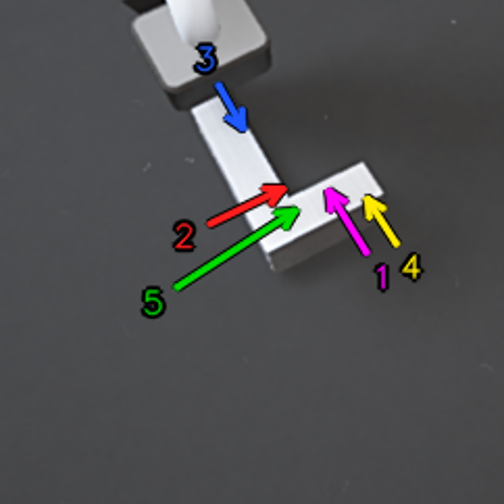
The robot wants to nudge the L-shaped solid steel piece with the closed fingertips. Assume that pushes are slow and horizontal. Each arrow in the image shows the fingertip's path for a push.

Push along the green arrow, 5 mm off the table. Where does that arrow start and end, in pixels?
From (176, 287) to (295, 210)

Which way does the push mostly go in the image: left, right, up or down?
right

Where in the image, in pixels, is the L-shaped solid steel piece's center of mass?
(273, 186)

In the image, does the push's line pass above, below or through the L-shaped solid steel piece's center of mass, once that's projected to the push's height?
Below it

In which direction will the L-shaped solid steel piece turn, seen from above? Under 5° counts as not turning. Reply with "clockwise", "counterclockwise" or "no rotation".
counterclockwise
